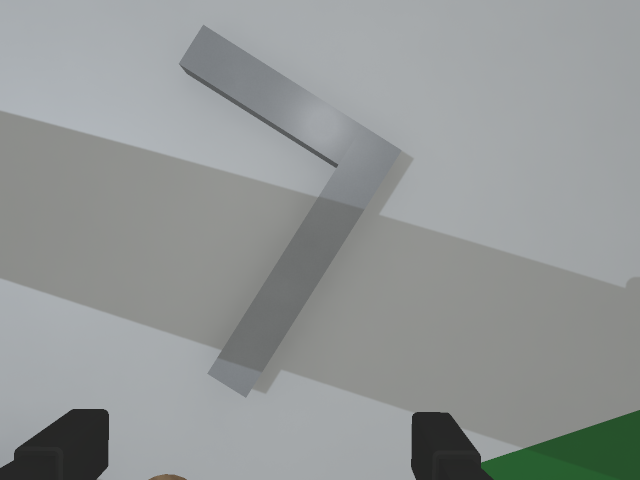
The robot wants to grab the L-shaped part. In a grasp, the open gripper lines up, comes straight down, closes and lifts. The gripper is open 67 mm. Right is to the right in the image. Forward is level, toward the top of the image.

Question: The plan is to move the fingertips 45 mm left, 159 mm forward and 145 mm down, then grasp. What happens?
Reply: It slips out as the fingers close.

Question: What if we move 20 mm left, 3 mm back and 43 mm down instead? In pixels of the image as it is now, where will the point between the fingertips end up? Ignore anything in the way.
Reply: (217, 384)

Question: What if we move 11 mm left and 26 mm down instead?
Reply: (234, 394)
